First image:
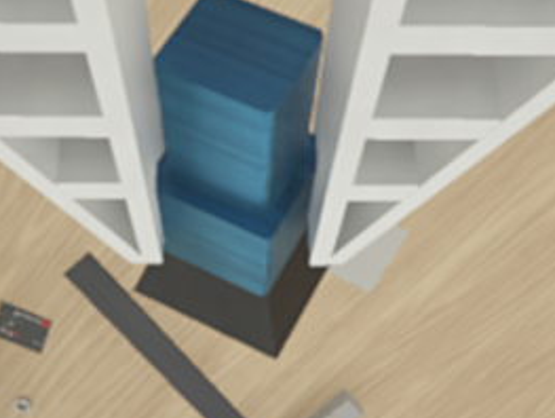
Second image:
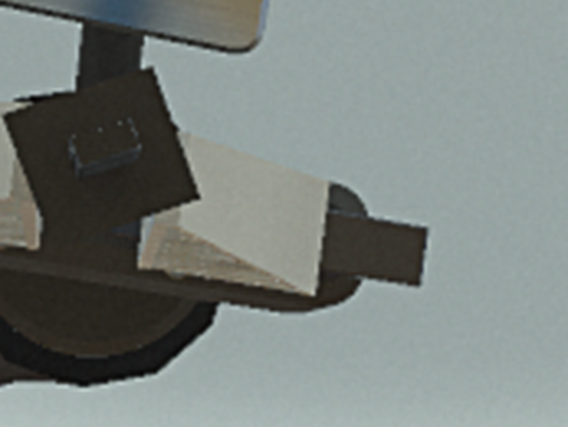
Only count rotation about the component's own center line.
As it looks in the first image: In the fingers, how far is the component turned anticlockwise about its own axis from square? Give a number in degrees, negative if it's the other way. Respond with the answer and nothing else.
-28
